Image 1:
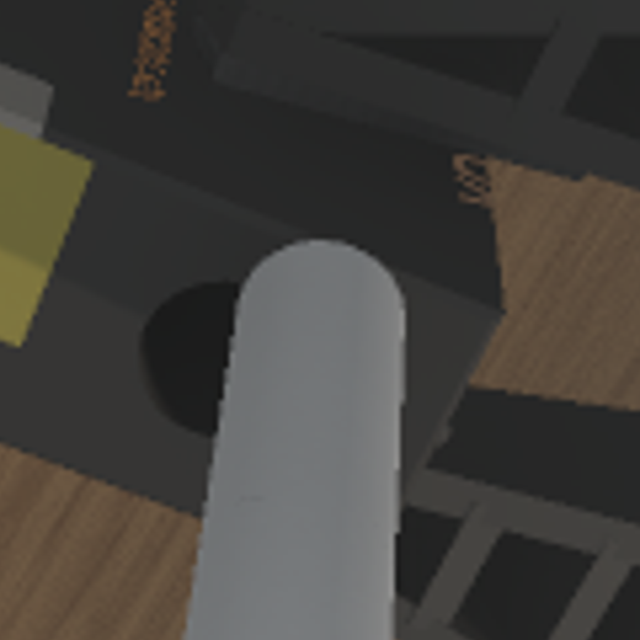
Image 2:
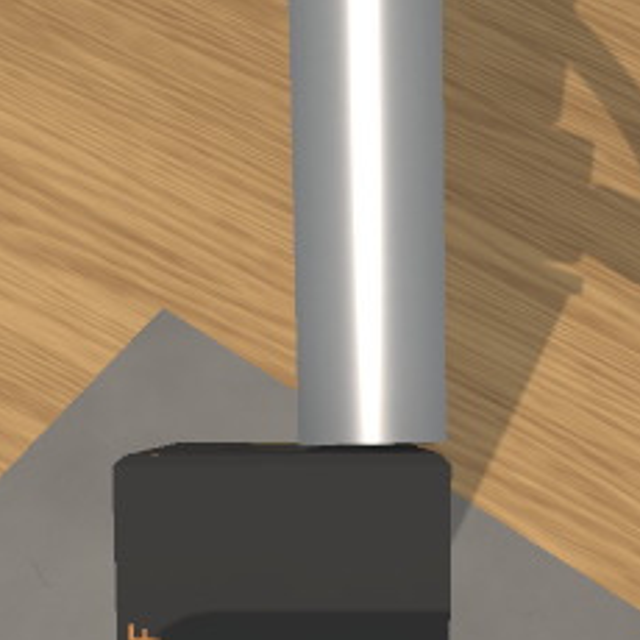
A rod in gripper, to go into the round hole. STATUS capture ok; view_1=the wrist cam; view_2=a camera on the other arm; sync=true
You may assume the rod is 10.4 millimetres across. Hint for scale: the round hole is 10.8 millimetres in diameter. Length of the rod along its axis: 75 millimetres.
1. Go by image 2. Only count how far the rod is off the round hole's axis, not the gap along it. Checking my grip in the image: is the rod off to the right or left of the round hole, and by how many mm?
Right, 5 mm
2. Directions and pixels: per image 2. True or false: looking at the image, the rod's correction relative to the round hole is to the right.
False
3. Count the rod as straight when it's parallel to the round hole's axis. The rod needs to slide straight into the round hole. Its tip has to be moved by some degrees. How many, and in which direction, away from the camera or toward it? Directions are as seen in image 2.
2 degrees, away from the camera.
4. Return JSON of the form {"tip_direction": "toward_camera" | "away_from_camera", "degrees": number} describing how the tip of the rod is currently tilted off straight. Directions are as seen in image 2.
{"tip_direction": "toward_camera", "degrees": 2}
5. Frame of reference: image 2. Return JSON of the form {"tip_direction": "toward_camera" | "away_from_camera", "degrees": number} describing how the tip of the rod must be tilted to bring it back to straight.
{"tip_direction": "away_from_camera", "degrees": 2}
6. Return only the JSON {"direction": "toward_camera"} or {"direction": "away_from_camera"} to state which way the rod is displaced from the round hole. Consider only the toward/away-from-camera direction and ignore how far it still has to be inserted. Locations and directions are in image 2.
{"direction": "toward_camera"}
